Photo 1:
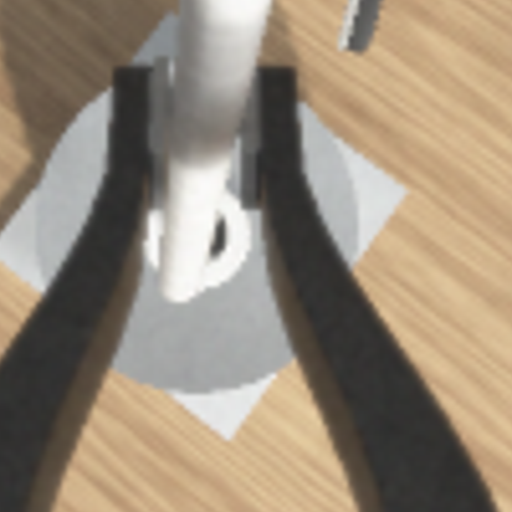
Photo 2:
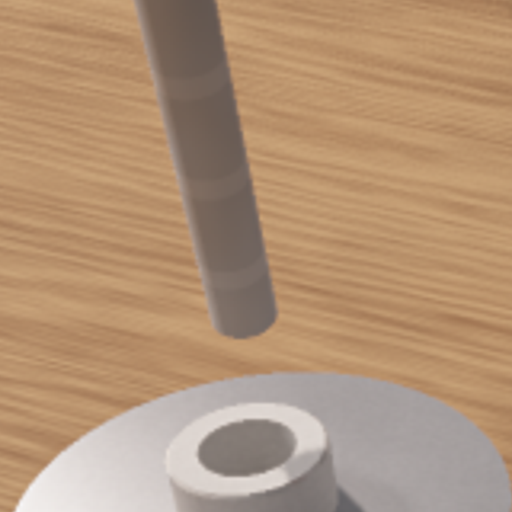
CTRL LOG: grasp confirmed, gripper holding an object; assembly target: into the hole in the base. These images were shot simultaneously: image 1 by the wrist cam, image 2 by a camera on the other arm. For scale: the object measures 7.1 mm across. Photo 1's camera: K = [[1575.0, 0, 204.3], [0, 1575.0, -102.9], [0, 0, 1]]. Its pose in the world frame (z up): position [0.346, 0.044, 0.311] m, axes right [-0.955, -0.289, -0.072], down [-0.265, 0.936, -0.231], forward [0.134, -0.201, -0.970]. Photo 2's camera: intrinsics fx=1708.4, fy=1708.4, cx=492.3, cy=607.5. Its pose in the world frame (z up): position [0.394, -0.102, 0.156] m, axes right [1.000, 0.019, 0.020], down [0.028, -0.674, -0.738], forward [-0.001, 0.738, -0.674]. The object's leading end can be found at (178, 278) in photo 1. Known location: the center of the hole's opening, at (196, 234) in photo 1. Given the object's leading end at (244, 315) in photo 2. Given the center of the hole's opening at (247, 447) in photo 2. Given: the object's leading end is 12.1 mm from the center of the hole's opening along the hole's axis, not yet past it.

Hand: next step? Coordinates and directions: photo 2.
Tilt the object's tail end 13° away from the camera, pivoting on its tip. Shift the object 2 mm left and 7 mm towards the camera. Then push it straight in.
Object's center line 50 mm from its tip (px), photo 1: (189, 214)
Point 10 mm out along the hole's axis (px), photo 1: (195, 235)
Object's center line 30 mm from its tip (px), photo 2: (191, 75)
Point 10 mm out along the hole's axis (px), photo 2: (232, 368)
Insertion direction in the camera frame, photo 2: [0.06, 0.76, 0.65]
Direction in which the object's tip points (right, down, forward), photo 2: [0.05, 0.60, 0.80]
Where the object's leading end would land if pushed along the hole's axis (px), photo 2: (261, 410)
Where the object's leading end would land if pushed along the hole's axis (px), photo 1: (180, 274)
